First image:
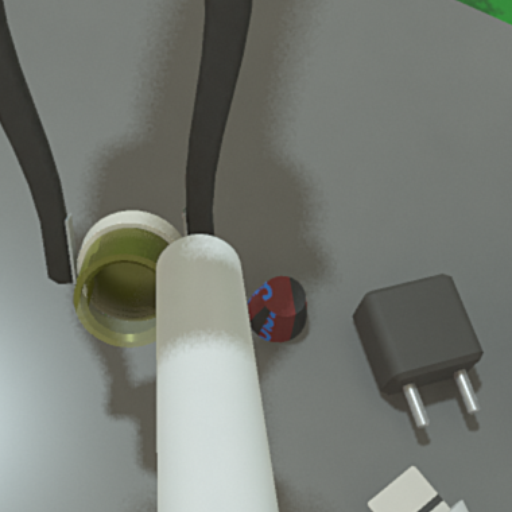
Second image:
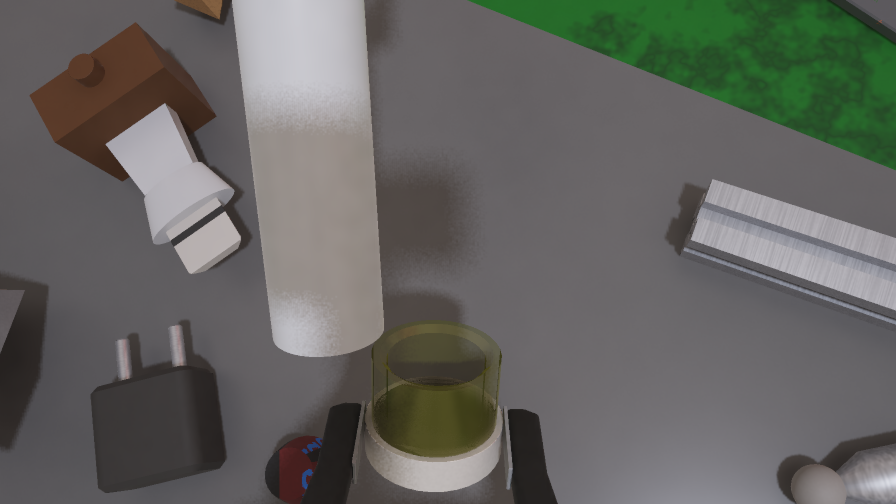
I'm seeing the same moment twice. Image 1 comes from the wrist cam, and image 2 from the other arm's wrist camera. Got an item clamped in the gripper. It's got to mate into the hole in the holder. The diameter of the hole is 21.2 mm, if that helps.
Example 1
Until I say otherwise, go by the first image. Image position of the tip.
[198, 272]
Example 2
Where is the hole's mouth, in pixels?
[126, 302]
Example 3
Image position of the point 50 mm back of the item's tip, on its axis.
[209, 404]
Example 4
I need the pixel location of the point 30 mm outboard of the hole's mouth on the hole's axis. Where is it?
[114, 364]
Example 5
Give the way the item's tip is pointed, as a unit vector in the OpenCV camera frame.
[-0.08, -0.55, 0.83]
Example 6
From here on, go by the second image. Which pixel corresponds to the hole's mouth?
[436, 352]
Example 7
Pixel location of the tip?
[329, 330]
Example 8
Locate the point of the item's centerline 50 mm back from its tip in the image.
[303, 51]
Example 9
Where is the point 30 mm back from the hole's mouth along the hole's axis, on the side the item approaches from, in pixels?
[441, 220]
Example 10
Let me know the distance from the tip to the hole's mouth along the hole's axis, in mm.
12.8 mm
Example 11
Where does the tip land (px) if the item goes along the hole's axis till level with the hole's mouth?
[331, 387]
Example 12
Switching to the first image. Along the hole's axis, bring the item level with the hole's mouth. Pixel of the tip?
[200, 249]
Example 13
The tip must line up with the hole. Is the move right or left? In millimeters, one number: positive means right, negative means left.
-16.6
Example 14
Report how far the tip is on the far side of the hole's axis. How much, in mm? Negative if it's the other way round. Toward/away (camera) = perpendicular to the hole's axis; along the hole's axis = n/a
-18.0
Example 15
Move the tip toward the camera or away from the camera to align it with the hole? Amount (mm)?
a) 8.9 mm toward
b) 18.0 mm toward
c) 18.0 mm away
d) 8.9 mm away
c
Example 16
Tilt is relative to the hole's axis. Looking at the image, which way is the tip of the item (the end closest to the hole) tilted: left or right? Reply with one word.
left
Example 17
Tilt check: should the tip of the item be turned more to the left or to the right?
right
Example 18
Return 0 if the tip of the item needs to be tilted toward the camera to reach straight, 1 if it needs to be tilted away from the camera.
1
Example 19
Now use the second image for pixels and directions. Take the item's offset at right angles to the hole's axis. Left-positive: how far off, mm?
21.2 mm
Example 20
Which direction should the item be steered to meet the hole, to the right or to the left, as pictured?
It should be steered to the right.
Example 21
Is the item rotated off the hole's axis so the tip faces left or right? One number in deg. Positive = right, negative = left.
3
